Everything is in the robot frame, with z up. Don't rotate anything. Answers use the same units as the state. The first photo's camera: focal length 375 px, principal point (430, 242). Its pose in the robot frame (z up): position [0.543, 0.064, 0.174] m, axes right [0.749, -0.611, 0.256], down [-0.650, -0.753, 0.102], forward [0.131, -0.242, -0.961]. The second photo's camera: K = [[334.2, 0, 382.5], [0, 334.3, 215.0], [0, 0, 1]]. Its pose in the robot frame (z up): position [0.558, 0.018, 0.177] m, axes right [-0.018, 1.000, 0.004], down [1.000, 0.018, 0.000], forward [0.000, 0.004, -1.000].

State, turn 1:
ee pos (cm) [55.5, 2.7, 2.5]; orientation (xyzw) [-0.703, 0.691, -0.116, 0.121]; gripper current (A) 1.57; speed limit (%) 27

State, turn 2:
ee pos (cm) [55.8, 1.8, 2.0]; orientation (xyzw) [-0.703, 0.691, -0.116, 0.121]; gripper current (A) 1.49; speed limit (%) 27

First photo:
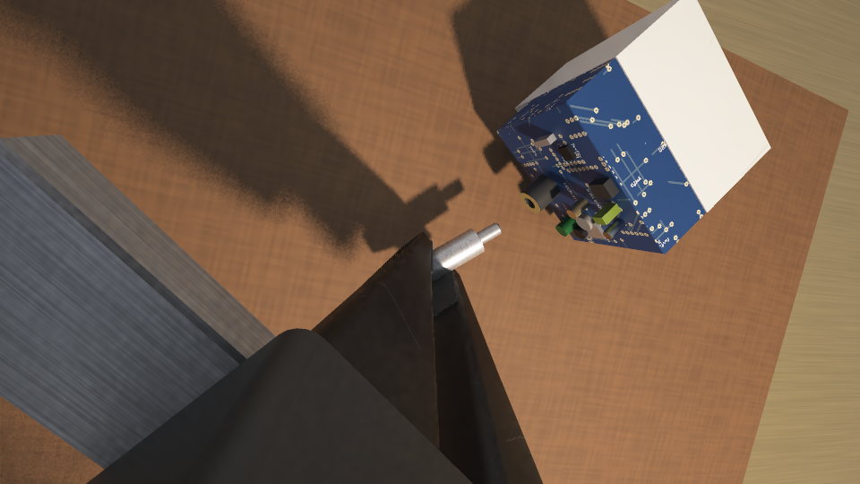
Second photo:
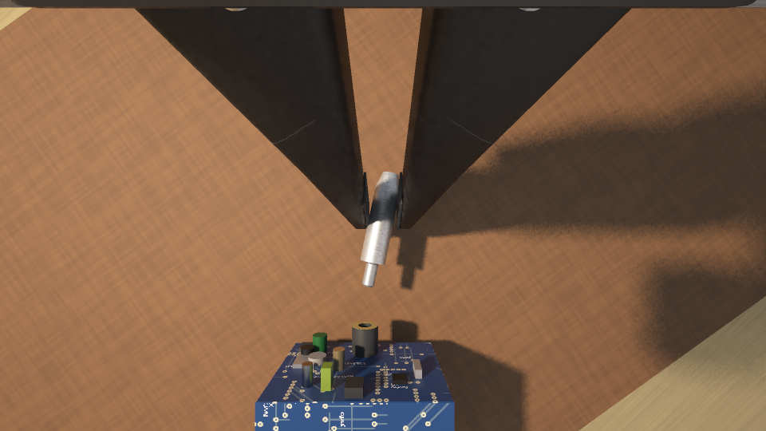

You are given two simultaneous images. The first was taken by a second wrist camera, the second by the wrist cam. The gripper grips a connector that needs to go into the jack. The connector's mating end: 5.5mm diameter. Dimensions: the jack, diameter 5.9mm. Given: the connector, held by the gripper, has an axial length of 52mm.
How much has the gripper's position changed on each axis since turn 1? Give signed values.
[0.3, -0.9, -0.5]
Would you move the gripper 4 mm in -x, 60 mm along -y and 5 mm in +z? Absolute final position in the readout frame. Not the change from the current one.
[55.4, -4.2, 2.5]
